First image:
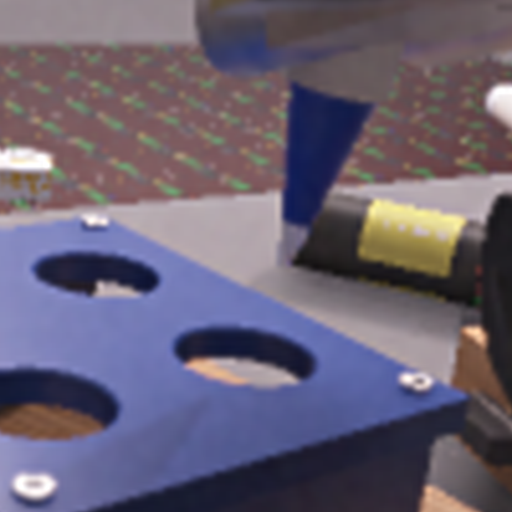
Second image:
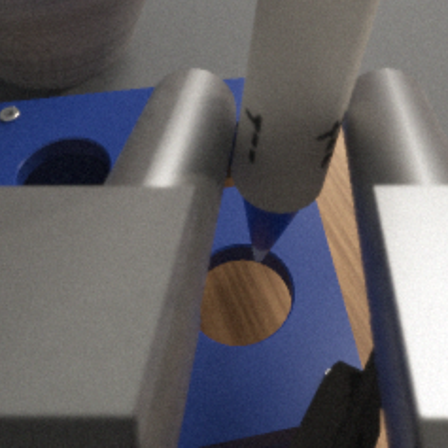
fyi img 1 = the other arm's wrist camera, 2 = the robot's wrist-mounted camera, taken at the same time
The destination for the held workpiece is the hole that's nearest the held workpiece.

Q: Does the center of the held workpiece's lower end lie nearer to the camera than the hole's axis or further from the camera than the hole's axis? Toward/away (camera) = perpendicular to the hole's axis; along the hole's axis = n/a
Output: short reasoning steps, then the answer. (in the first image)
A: The first image: bottom at (284, 265), hole at (245, 354)
The second image: bottom at (258, 258), hole at (240, 292)
Let g be the gap along the axis, d the offset away from the first image's camera, and s the offset to the right in the first image
s ≈ 3.8 mm
In the first image it looks 13.2 mm out along the axis: 0.93 g + 0.38 d = 13.2
In the second image it looks 3.3 mm across the axis (right is positive): 0.62 d + 0.78 s = 3.3
Solving: g = 14.0 mm, d = 0.5 mm
=> further
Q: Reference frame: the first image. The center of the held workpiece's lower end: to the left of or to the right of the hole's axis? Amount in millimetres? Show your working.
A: Bottom at (284, 265), hole at (245, 354)
Gap along the axis ≈ 14.0 mm
Pushed straight in, it lands at (271, 356)
Its miss has a component of 26.0 px to the right
Scale that way ≈ 6.93 px/mm
Offset = 26.0 / 6.93 = 3.8 mm
=> 3.8 mm right
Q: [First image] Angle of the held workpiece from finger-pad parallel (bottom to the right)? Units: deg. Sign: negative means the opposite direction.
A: -9
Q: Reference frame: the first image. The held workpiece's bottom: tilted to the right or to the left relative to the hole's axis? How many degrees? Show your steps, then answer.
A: Bottom at (284, 265)
20 mm back along its center line: (322, 131)
If it were straight, that would be at (304, 128)
The difference has a component of 18.3 px to the right
At about 7.33 px/mm, that's 18.3 / 7.33 = 2.5 mm
Its top leans asin(2.5 / 20) = 7° that way, so its bottom points to the left
=> 7° left
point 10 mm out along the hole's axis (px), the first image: (254, 289)
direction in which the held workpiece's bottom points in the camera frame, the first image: [-0.23, 0.92, 0.32]
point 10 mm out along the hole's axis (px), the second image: (240, 262)
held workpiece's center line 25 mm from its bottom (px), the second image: (276, 177)
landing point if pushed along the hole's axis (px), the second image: (257, 300)
